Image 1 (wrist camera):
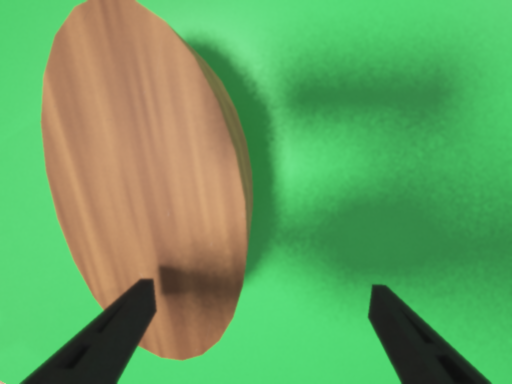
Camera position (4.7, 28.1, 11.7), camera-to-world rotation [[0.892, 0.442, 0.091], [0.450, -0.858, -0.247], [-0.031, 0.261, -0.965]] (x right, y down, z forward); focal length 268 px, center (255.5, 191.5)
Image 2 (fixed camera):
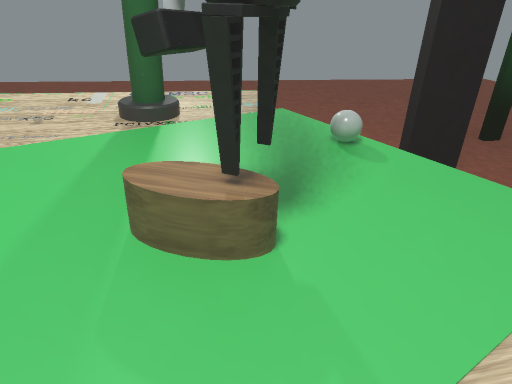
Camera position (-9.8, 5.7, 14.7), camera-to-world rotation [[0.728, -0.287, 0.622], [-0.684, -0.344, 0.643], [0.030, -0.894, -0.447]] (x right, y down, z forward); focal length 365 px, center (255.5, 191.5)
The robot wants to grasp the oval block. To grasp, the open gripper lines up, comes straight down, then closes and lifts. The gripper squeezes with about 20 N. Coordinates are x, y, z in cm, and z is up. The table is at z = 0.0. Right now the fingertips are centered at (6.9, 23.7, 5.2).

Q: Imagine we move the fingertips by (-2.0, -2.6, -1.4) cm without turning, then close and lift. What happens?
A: It's held firmly, and lifts cleanly.
